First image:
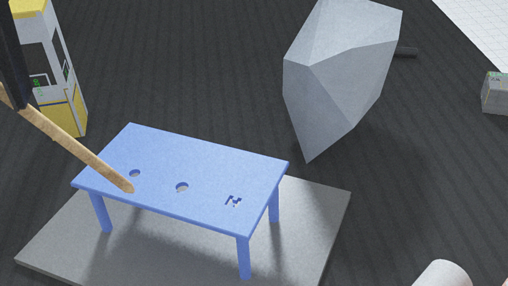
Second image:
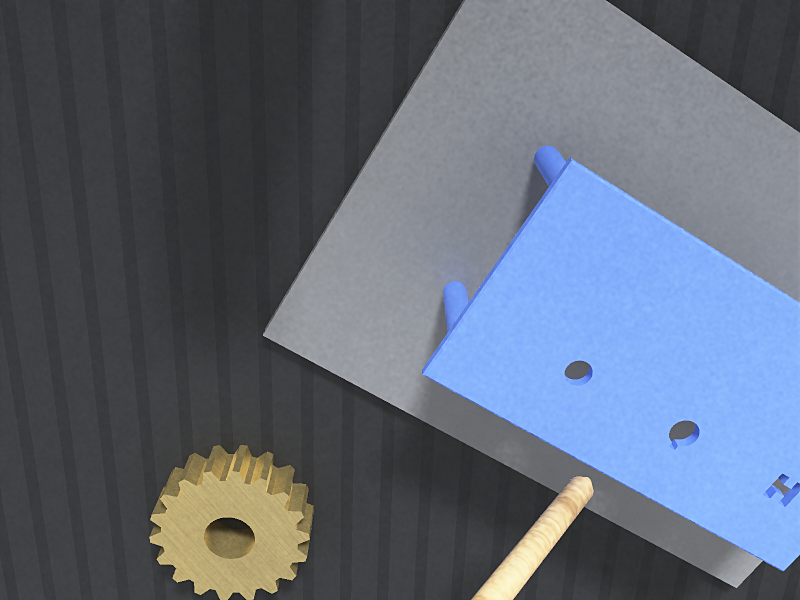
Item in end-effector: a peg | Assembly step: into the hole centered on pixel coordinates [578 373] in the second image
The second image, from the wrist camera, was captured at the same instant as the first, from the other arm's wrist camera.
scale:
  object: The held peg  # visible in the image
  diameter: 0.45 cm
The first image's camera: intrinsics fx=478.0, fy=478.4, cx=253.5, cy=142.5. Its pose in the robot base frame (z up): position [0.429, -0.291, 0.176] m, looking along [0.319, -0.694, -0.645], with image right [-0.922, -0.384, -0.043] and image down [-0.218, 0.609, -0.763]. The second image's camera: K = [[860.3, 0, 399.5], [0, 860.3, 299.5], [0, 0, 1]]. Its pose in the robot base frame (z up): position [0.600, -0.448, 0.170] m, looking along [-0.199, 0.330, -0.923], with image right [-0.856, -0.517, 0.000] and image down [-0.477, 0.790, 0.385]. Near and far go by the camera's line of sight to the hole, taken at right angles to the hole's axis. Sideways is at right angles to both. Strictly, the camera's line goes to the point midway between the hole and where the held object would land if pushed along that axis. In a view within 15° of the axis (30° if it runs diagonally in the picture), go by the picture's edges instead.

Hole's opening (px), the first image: (134, 173)
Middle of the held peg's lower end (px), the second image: (586, 481)
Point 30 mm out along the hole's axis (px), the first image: (118, 116)
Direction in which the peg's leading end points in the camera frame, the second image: [0.54, -0.29, 0.79]
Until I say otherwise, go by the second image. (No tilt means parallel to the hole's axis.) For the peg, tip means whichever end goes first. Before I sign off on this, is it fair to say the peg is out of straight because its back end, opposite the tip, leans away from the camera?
No
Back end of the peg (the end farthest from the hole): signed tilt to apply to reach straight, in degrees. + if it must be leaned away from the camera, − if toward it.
16°
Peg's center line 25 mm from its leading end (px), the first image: (84, 154)
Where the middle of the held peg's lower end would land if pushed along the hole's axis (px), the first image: (136, 202)
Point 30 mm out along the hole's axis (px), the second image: (619, 472)
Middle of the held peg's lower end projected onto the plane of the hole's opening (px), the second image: (579, 460)
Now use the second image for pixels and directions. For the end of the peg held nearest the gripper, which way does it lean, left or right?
left
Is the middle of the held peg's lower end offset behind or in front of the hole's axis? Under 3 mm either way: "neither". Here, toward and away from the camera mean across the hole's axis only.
Behind
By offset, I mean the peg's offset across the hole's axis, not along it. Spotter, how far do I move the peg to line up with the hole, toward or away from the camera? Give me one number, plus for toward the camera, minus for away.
+17.1 mm
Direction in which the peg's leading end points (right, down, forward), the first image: [0.57, 0.60, 0.56]
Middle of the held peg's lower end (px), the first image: (133, 191)
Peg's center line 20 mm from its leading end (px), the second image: (539, 540)
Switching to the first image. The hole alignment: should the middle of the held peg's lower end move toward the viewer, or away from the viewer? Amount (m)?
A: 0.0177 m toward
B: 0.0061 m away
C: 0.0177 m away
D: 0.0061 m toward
C
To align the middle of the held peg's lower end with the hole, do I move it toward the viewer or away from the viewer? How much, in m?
0.0177 m away
